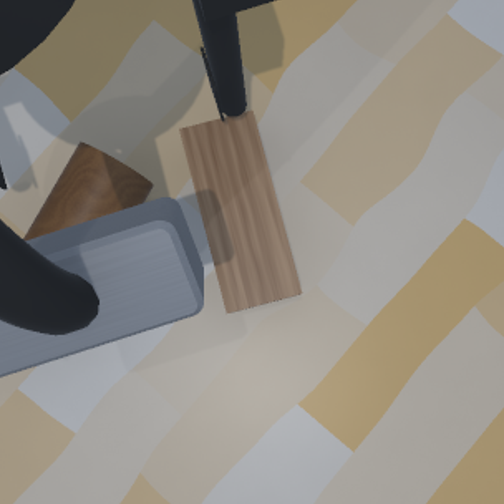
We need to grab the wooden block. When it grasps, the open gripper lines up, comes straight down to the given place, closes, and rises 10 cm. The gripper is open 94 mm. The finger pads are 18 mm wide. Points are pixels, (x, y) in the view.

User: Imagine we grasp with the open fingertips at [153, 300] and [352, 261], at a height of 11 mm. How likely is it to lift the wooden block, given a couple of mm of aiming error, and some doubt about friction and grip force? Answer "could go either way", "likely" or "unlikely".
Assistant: likely
